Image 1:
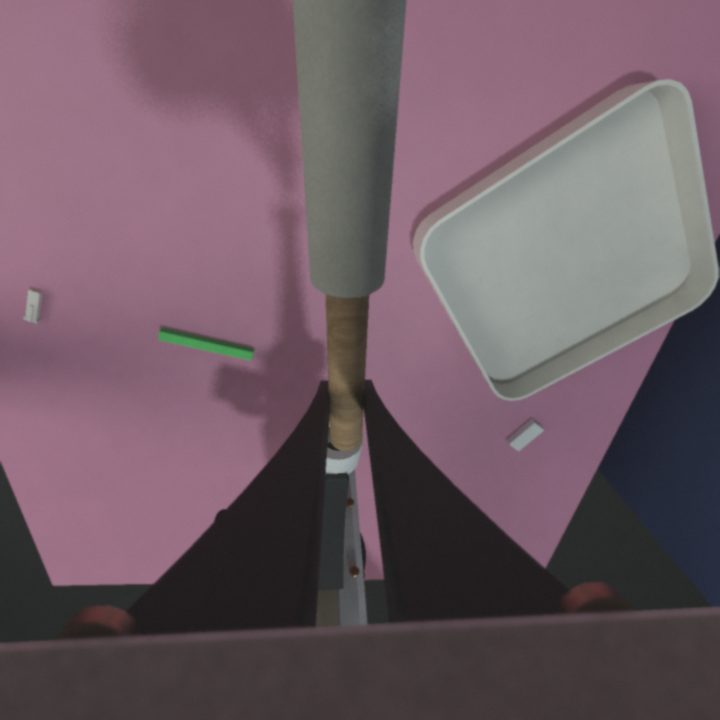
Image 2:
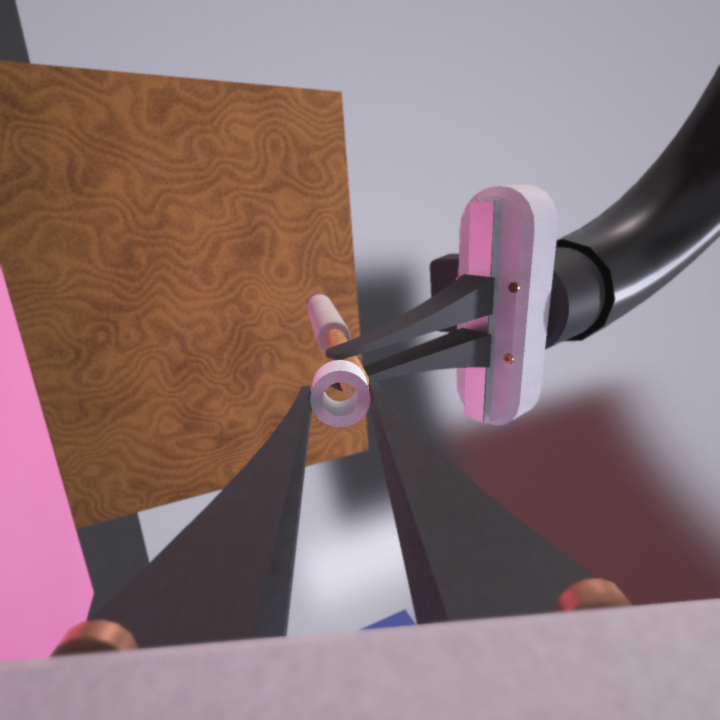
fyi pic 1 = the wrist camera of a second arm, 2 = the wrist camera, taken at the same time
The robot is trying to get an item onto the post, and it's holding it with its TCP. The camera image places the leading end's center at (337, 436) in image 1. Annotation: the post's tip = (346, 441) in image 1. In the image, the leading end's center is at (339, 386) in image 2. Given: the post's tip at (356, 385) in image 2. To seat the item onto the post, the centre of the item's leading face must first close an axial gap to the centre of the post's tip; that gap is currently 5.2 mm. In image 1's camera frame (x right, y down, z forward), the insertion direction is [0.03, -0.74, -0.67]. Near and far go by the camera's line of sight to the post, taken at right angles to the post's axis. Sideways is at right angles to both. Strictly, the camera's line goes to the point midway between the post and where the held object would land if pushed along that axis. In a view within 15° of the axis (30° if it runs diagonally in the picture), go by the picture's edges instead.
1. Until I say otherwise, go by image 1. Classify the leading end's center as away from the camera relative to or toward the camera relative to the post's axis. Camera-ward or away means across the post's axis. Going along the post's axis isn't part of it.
Away

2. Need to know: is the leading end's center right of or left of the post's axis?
Left

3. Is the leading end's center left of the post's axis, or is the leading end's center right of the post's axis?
Left

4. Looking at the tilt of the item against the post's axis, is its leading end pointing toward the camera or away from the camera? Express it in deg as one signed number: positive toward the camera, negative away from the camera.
7

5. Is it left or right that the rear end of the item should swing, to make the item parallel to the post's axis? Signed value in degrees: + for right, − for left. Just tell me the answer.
5
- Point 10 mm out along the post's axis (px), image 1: (346, 460)
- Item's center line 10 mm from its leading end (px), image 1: (335, 451)
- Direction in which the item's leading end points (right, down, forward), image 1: [0.12, -0.66, -0.74]
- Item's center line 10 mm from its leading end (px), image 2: (340, 397)
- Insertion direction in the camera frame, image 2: [-0.19, -0.32, 0.93]
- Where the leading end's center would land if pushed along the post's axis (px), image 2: (337, 380)
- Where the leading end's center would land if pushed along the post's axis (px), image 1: (337, 426)
